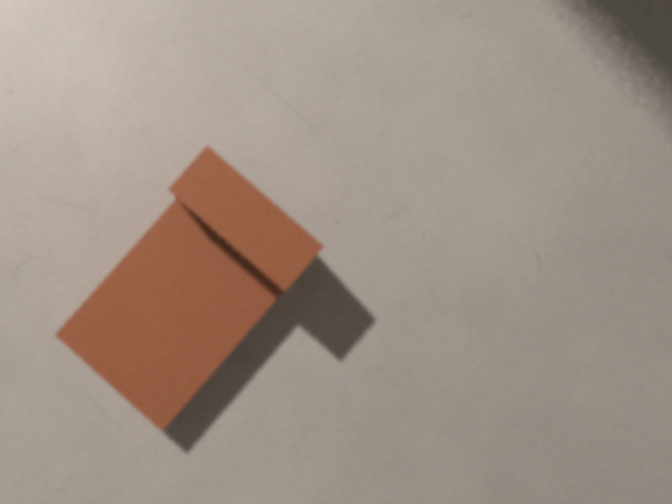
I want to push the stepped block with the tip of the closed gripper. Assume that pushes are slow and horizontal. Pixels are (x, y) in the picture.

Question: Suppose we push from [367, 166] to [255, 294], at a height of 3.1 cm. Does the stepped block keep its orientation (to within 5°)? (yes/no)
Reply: no
